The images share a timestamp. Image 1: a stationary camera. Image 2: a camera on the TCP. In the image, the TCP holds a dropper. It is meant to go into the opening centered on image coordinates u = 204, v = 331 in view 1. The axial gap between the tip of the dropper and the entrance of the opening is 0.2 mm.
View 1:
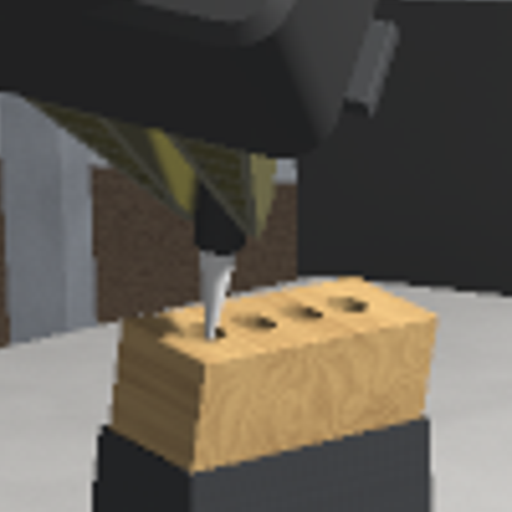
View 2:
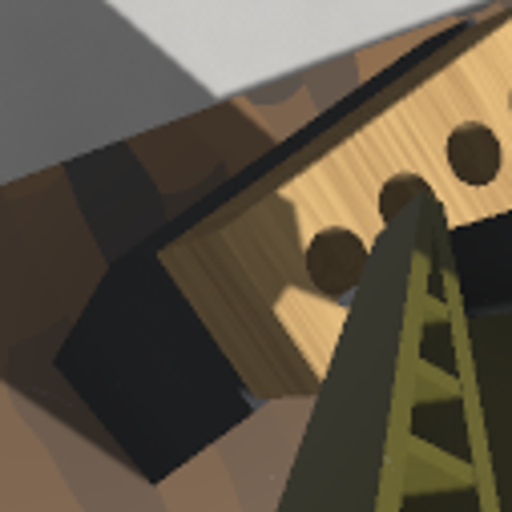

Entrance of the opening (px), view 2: [337, 261]
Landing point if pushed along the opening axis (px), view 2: [341, 301]
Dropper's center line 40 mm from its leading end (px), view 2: [491, 265]
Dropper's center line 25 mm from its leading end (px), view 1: [219, 231]
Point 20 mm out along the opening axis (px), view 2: [408, 243]
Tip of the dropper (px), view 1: [209, 340]
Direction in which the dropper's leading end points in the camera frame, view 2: [-0.46, 0.12, 0.88]
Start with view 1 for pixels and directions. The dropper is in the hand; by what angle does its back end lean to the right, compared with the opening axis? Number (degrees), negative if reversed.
-2
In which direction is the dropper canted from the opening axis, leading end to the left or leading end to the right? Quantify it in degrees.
Right, 2°
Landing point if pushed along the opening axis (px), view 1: [209, 341]
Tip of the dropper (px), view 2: [342, 301]
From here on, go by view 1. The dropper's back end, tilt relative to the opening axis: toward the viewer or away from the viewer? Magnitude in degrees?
0°
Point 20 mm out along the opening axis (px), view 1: [215, 245]
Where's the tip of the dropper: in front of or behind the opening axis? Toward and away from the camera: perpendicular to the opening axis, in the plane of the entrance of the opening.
In front
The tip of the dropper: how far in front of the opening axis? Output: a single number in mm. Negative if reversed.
5.7
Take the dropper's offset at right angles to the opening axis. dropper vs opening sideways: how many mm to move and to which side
1.4 mm, left
